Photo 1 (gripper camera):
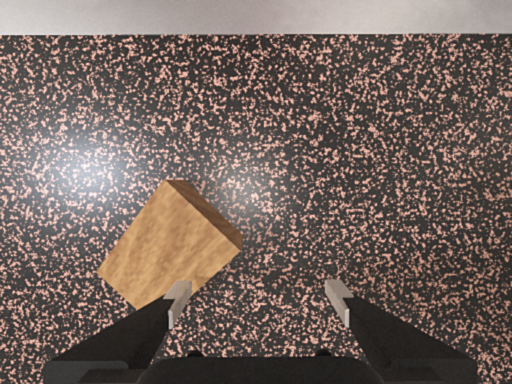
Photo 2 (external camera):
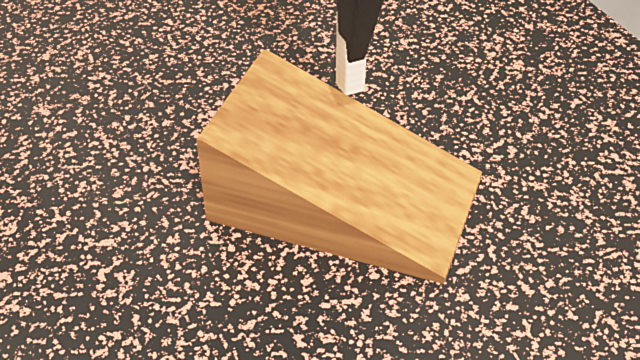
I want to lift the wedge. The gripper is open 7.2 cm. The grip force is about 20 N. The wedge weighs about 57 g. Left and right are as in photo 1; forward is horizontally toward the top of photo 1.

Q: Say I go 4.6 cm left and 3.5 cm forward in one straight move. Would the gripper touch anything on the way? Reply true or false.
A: false
